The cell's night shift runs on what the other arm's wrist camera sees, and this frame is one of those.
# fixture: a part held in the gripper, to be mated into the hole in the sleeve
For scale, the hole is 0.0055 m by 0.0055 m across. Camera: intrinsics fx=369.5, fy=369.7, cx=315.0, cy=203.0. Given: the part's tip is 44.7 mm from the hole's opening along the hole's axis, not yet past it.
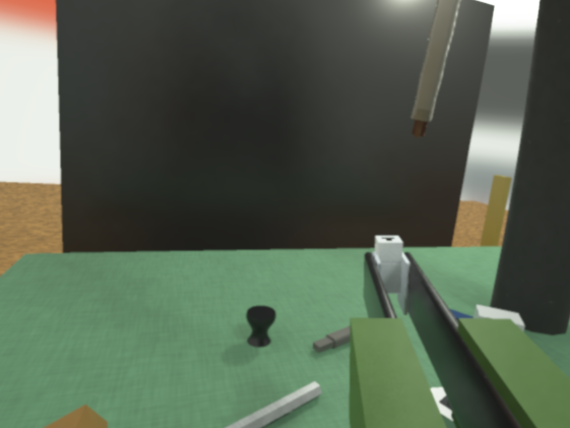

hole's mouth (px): (388, 239)
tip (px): (417, 136)
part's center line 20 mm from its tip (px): (428, 86)
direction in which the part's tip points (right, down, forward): [-0.09, 0.87, 0.48]
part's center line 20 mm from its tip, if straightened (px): (419, 85)
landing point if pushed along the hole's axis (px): (412, 239)
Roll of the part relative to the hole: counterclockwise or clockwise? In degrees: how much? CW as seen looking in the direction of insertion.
Unclear from this view: somewhere between 52° clockwise and 14° clockwise. I'd look again from closer, or from another side.
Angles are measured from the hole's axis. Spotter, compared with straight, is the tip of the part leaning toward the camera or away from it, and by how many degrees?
Away from the camera, 16°
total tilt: 19°
